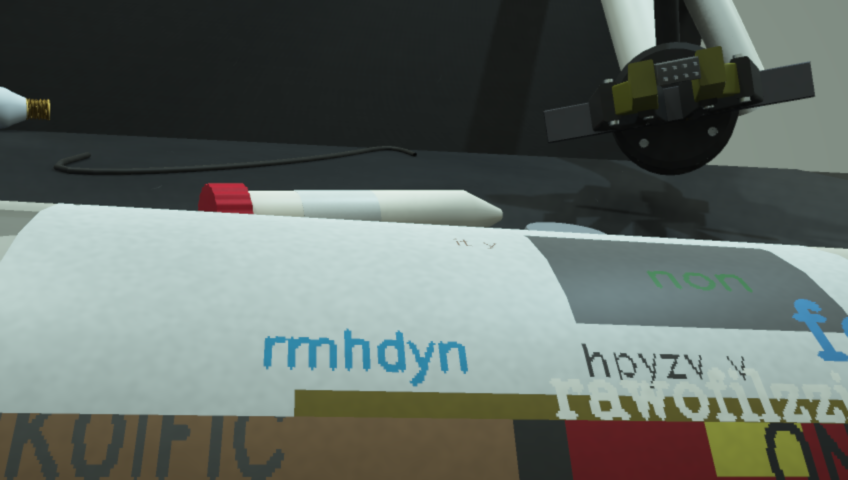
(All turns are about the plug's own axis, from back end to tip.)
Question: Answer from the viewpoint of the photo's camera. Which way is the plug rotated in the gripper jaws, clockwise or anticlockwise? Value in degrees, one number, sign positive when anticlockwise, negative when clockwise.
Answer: 0
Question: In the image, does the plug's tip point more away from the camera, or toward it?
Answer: Toward
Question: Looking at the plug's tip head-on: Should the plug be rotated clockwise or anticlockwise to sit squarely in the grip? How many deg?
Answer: 0°
